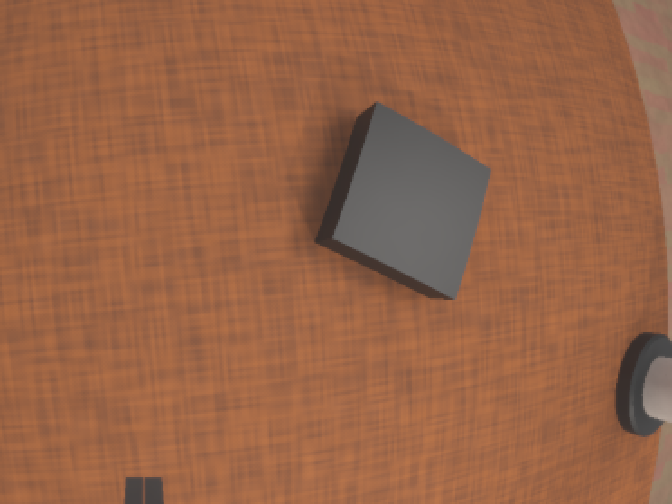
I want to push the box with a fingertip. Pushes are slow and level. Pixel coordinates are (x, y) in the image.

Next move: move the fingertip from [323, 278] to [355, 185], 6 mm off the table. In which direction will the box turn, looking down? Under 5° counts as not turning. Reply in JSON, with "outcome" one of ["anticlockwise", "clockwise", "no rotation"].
{"outcome": "clockwise"}
